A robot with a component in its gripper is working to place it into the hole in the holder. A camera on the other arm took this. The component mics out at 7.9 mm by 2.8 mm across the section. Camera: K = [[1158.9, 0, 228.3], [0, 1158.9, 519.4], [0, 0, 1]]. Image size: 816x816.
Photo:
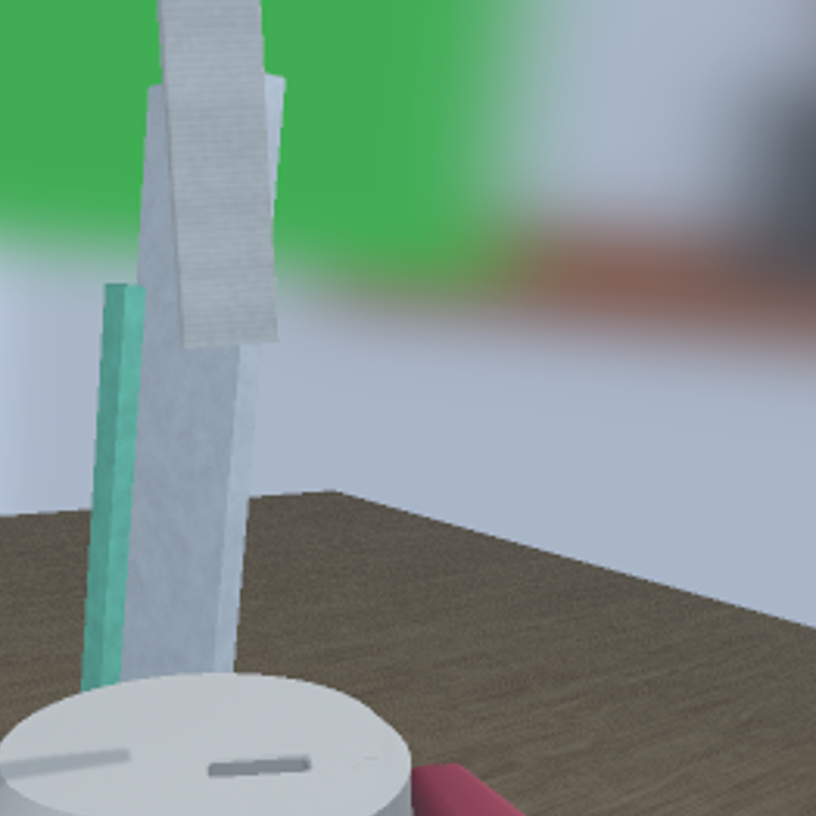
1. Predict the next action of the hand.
Twist the component 5° clockwise, as seen from its back end. Shift the component 1 mm right and 7 mm to the near side. Then push it straight in.
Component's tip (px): (229, 344)
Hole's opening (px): (257, 765)
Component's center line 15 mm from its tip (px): (217, 156)
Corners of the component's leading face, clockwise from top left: (179, 347), (272, 340), (279, 342), (183, 348)
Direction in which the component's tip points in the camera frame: [0.06, 0.98, 0.20]
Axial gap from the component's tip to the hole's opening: 34 mm
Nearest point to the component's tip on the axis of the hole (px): (238, 348)
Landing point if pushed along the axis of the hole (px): (247, 735)
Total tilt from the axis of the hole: 1°
